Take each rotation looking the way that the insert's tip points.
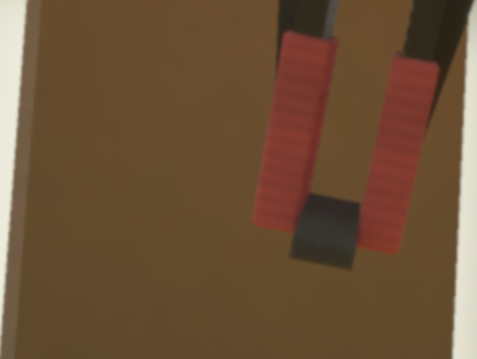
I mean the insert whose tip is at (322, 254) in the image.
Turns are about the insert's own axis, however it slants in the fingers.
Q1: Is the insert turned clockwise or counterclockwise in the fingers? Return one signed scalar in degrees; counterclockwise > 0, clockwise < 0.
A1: 0.0

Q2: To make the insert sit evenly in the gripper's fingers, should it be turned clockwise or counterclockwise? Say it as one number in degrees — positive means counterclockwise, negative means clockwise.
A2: 0.0
